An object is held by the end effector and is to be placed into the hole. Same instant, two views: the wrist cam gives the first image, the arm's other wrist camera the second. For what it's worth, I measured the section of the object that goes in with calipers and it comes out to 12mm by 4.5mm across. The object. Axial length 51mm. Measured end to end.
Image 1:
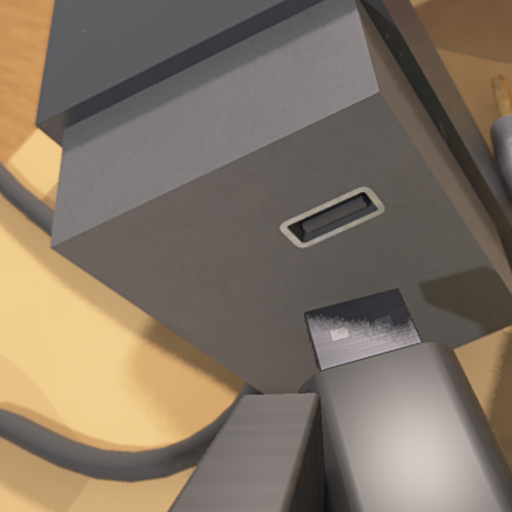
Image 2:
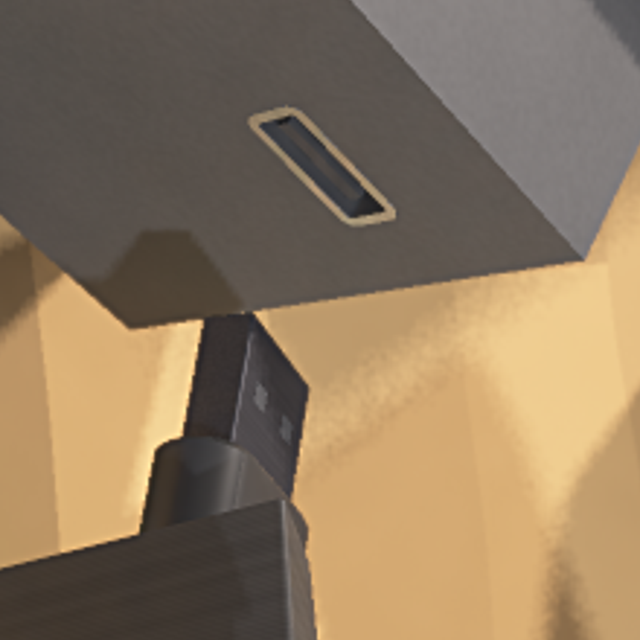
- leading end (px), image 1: (353, 312)
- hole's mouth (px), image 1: (332, 217)
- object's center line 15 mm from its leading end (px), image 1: (384, 397)
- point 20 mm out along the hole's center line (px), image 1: (354, 336)
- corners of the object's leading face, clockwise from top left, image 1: (302, 311), (398, 286), (401, 313), (308, 338)
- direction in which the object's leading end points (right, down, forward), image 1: [-0.32, -0.51, 0.80]
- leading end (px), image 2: (258, 351)
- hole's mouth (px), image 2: (323, 167)
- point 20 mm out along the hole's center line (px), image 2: (219, 362)
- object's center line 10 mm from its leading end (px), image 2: (238, 464)
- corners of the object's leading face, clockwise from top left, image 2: (202, 315), (254, 310), (311, 386), (261, 390)
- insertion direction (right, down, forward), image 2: [0.43, -0.85, 0.31]
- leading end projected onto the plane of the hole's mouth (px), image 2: (351, 174)
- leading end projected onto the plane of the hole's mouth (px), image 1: (333, 205)

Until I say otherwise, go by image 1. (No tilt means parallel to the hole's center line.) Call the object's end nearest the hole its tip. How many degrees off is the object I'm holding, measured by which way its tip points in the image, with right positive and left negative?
-6°

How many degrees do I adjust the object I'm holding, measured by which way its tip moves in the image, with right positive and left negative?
6°

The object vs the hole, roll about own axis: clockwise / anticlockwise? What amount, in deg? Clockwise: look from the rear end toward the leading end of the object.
23° clockwise

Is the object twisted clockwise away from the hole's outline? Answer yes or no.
Yes

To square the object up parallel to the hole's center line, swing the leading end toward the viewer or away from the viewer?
toward

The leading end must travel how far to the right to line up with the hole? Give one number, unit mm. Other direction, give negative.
-0.4

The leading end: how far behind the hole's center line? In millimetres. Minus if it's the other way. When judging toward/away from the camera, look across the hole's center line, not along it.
-2.6

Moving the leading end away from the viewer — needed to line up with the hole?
yes

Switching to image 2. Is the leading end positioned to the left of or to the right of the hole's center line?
right

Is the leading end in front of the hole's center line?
yes

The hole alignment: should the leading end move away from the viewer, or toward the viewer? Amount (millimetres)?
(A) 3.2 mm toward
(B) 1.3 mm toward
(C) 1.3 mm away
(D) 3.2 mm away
C
